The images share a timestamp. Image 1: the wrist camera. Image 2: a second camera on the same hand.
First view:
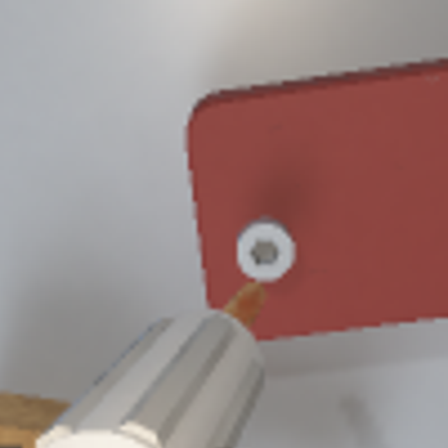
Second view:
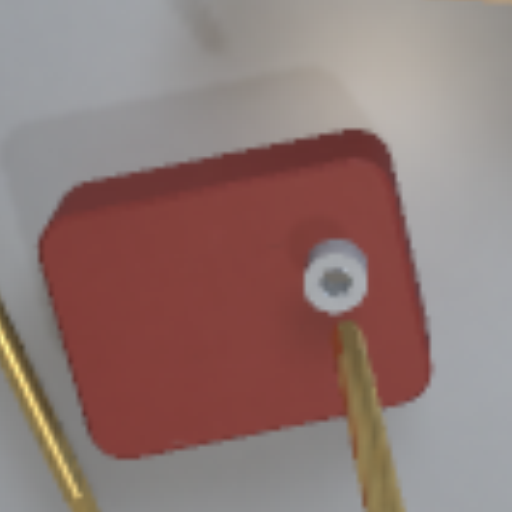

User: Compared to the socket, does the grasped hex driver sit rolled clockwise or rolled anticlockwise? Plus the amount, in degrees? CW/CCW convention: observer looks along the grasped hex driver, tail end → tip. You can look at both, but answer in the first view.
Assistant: Unclear from this view: somewhere between 43° clockwise and 3° clockwise. I'd look again from closer, or from another side.
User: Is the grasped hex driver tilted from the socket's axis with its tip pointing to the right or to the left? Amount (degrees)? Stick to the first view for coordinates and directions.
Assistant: Right, 6°
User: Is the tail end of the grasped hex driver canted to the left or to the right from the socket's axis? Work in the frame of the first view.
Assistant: Left
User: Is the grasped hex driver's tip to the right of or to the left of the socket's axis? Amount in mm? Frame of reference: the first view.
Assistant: Left, 2.4 mm
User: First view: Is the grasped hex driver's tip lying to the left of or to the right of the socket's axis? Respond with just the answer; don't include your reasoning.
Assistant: Left
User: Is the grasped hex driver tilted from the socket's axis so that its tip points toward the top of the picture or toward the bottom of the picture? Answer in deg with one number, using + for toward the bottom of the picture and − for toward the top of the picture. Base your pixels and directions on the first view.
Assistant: 3
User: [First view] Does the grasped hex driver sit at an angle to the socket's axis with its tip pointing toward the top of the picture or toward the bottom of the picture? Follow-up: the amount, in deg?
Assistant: Down, 3°
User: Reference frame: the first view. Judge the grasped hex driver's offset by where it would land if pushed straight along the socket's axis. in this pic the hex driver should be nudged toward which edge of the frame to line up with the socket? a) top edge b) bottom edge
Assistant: a
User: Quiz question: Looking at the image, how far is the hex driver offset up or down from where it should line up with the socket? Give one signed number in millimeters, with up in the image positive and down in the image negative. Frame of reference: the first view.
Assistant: -2.5 mm
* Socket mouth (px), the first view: (265, 252)
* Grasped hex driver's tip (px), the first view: (253, 294)
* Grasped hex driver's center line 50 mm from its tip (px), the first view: (217, 347)
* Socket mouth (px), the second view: (335, 283)
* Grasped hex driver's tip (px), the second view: (345, 333)
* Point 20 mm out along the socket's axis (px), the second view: (332, 331)
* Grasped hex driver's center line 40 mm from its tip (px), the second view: (376, 471)
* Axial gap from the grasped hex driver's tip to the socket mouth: 26.8 mm
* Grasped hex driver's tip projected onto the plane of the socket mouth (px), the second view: (348, 269)
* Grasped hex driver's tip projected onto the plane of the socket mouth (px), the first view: (252, 264)
